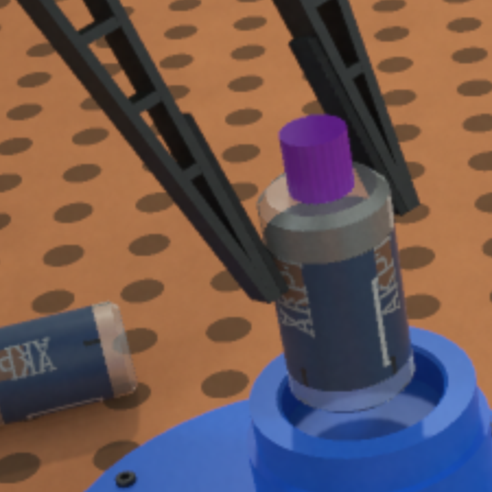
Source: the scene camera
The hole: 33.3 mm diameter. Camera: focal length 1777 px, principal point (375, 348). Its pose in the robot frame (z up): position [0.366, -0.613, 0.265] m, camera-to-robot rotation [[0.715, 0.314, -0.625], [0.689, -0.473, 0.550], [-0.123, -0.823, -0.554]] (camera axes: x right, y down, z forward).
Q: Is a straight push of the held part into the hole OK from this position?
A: Yes. It's lined up and straight, so guide it straight in.

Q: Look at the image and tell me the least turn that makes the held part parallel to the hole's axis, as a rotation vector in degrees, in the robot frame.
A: [0, 0, 0]

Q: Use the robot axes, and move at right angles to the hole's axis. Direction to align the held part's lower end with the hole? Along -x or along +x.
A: +x

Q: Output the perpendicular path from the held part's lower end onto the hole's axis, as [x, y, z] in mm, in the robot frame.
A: [1.0, 1.3, 0.0]
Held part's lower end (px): (352, 382)
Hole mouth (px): (361, 388)
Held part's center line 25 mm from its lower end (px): (336, 276)
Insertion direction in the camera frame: [0.12, 0.82, 0.55]
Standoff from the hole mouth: 1.8 mm
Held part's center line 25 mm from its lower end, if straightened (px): (336, 276)
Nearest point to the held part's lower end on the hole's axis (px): (360, 380)
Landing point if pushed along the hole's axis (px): (354, 389)
